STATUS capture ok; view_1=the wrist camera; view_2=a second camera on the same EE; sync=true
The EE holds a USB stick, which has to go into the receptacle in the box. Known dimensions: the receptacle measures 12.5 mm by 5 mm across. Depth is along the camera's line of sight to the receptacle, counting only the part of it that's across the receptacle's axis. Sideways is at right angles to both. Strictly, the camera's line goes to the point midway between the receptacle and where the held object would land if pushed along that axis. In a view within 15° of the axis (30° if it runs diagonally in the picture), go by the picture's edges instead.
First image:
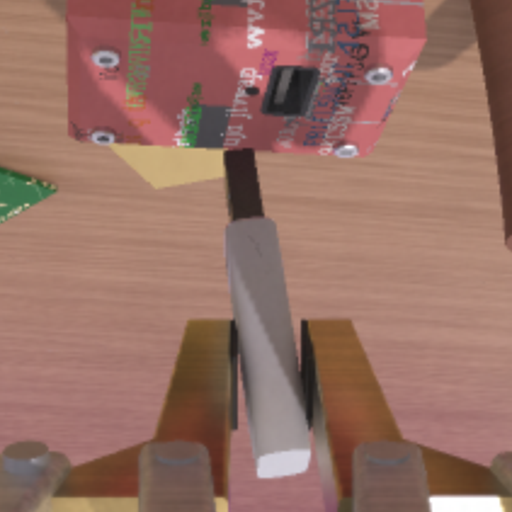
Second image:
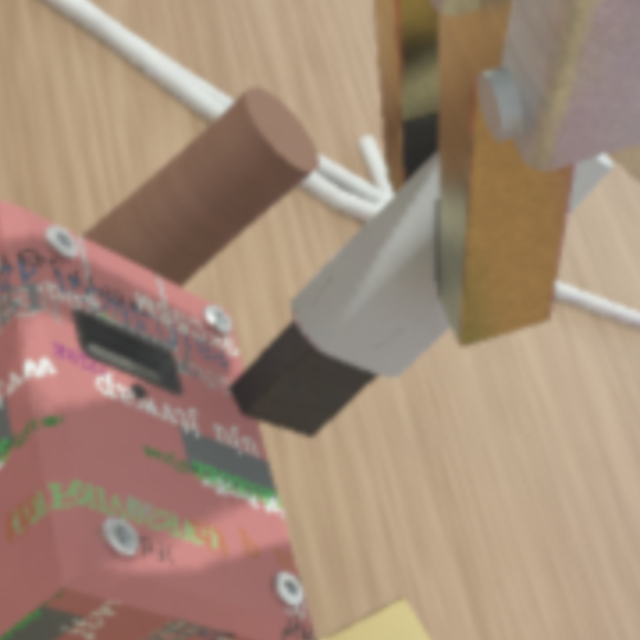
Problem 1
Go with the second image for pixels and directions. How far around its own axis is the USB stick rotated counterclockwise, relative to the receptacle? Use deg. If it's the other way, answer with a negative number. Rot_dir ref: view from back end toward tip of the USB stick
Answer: 6.8
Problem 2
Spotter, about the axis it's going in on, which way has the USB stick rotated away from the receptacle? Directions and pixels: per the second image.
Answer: Counterclockwise
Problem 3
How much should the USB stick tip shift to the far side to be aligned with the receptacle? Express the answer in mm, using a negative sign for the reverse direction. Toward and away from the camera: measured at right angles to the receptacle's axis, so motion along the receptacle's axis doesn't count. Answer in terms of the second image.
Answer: -6.9
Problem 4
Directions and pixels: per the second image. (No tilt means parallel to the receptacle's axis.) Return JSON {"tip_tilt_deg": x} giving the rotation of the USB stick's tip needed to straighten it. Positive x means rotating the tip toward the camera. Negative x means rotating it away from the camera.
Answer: {"tip_tilt_deg": -5.0}
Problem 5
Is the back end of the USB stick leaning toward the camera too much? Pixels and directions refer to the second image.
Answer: No
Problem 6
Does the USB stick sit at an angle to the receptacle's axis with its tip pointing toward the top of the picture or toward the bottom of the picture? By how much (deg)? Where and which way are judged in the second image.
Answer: 6.0° down
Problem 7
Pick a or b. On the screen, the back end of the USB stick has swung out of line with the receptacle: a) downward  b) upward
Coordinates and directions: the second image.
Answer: b
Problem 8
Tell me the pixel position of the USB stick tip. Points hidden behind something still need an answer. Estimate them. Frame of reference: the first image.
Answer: (238, 166)
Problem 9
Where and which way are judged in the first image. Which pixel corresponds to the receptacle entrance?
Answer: (289, 91)
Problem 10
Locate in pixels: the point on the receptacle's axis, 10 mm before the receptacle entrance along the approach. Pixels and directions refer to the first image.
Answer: (290, 154)
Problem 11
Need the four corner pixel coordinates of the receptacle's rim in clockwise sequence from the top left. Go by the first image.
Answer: (278, 68), (314, 70), (299, 114), (265, 112)
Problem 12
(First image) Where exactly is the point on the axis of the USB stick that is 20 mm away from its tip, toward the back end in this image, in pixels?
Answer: (257, 289)
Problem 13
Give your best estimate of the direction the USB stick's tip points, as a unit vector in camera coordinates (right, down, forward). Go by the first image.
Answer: [-0.14, -0.88, 0.46]
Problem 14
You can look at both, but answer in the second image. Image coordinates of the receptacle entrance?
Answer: (128, 352)
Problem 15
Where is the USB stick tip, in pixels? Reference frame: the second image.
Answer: (270, 413)
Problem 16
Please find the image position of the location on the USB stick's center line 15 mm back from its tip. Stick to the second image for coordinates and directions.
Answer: (362, 323)
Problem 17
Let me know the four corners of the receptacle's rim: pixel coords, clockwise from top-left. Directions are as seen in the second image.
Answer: (78, 313), (168, 354), (177, 390), (85, 350)
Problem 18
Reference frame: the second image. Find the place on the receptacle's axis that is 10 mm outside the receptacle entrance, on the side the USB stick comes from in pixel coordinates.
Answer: (192, 298)
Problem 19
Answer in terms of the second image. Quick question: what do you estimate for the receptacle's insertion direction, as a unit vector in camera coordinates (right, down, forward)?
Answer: [-0.75, 0.50, 0.42]
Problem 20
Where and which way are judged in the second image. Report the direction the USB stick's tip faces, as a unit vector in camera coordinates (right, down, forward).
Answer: [-0.70, 0.61, 0.36]
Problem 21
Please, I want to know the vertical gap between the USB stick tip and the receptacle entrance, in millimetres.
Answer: 4.8
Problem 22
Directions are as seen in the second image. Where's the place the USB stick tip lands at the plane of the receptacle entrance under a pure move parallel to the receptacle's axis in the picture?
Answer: (240, 436)
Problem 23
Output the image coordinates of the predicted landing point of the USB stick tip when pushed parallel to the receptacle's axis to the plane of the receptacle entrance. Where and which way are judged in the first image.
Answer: (238, 138)
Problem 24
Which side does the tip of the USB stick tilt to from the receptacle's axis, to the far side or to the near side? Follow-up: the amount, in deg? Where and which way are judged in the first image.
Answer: 0.5° to the near side
